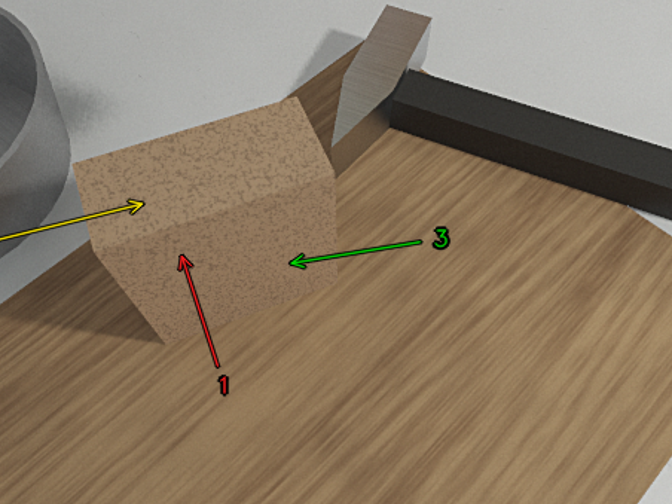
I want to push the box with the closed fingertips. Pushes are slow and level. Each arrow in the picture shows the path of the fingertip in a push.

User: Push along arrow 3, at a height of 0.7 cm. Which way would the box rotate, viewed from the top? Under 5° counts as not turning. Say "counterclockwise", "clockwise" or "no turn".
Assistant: no turn

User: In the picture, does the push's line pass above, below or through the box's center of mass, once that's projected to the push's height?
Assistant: Through it

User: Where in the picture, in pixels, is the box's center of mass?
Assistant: (225, 232)

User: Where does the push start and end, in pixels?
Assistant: From (420, 241) to (291, 263)
